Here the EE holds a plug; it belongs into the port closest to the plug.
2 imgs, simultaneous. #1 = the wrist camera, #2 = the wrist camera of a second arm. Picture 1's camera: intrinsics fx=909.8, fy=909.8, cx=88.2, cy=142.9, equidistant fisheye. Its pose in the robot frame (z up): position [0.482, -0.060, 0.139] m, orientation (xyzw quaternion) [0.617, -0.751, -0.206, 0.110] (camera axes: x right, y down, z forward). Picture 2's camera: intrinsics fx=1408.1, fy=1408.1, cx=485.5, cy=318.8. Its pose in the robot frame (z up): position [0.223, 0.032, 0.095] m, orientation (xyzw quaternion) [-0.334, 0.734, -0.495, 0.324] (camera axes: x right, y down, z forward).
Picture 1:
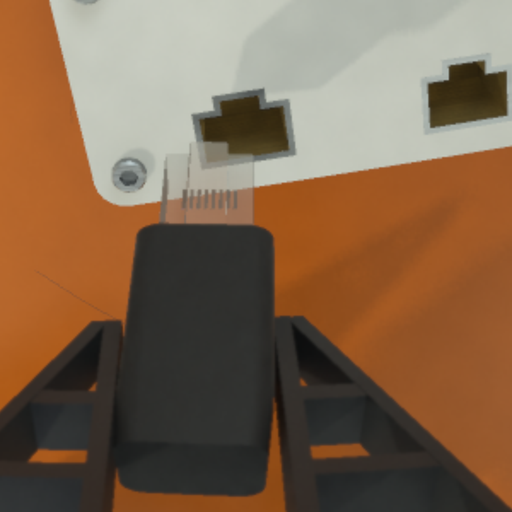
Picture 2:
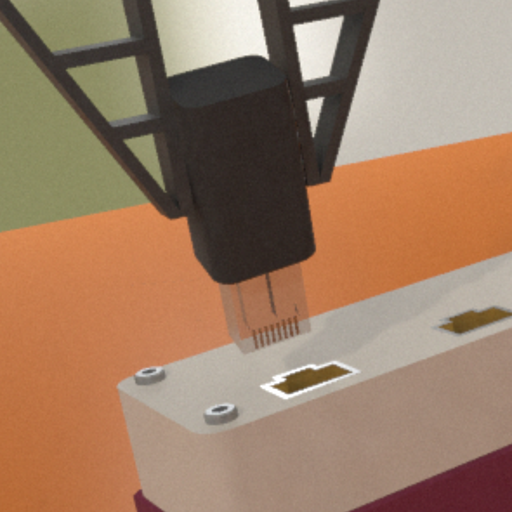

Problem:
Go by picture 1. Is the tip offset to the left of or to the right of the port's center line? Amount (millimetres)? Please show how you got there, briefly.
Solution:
Tip at (209, 170), port at (244, 134)
Gap along the axis ≈ 9.5 mm
Pushed straight in, it lands at (207, 139)
Its miss has a component of 37.1 px left
Scale that way ≈ 6.92 px/mm
Offset = 37.1 / 6.92 = 5.4 mm
Answer: Left, 5.4 mm

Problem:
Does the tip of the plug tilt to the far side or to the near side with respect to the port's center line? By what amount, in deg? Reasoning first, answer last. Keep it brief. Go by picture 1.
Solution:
Tip at (209, 170)
30 mm back along its center line: (199, 358)
If it were straight, that would be at (217, 303)
The difference has a component of 61.2 px to the far side
At about 7.1 px/mm, that's 61.2 / 7.1 = 8.6 mm
Its rear end leans asin(8.6 / 30) = 17° that way, so its tip points to the near side
Answer: Near side, 17°

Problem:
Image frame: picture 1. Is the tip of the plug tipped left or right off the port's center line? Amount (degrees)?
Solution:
Right, 5°

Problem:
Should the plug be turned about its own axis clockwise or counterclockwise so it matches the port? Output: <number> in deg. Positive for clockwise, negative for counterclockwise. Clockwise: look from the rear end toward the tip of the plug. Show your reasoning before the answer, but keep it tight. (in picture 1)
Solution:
Across its tip, its midline runs from (167, 169) to (252, 170)
Matched to the port, that would run from (167, 174) to (252, 166)
So it's rolled about 8° clockwise
Answer: -8
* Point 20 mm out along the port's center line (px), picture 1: (254, 205)
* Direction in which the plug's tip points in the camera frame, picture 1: [0.13, -0.69, 0.71]
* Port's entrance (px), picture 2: (311, 379)
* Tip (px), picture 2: (270, 333)
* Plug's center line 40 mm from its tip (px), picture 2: (228, 107)
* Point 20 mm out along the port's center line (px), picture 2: (288, 262)
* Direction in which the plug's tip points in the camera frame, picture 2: [0.06, 0.82, 0.57]
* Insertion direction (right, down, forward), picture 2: [0.14, 0.94, 0.30]
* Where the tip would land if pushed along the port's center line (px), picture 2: (281, 389)
